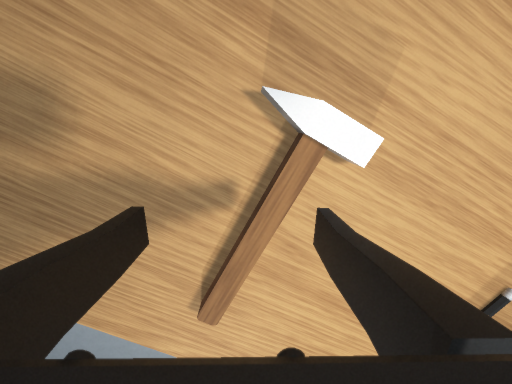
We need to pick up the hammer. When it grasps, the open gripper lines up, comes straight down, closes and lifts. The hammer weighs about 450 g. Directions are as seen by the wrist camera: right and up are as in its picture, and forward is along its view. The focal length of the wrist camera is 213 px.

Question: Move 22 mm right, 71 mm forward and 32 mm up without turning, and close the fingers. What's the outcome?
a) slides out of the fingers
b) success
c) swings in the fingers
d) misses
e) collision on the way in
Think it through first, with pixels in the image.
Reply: Open fingertips: (213, 177) and (317, 178)
Their height above the table: 7 mm
Way in: clear.
The fingers overlap it by 13 mm from their tips.
Width at the pads: 47 mm
Once gripped, the pads press on it head-on.
Weight: about 450 g
Center of mass: (315, 143), 35 mm horizontally from the middle of where it's gripped
The pads can hold that.
Answer: b
